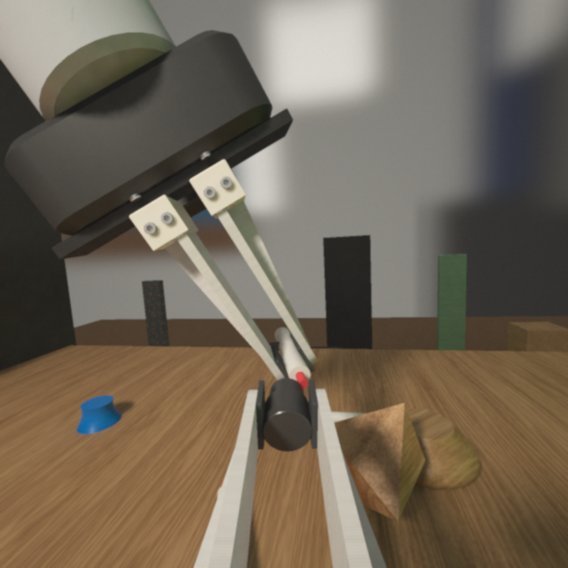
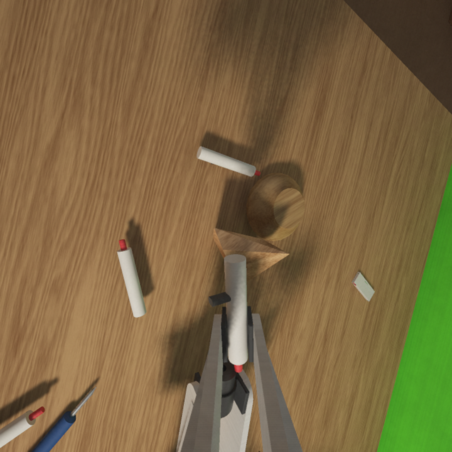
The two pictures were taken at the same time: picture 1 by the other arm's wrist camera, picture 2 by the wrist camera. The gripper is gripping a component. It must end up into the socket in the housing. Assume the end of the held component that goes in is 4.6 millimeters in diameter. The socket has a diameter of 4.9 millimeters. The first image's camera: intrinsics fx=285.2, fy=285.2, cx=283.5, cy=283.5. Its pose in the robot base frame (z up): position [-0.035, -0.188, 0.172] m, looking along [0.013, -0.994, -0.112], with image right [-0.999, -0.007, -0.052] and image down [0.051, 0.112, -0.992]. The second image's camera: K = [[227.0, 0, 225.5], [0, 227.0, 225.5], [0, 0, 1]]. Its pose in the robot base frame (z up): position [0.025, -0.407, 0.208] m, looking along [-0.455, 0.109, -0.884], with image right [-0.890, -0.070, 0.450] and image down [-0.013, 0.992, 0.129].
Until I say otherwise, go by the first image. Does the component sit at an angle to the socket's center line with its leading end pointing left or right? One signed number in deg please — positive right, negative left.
9

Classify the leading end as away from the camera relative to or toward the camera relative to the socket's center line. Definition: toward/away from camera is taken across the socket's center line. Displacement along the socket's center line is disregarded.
toward

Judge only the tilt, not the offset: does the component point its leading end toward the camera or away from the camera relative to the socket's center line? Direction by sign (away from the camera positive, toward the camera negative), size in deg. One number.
-4
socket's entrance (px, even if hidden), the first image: [286, 393]
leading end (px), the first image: [303, 384]
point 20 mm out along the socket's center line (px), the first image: [286, 369]
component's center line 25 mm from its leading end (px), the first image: [293, 360]
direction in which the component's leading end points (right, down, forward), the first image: [0.16, 0.18, -0.97]
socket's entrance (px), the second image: [222, 367]
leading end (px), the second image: [238, 369]
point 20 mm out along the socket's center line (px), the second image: [227, 337]
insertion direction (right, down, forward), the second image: [-0.14, 0.96, 0.25]
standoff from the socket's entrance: 0.5 mm
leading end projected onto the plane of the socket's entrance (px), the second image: [238, 369]
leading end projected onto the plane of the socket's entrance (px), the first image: [303, 384]
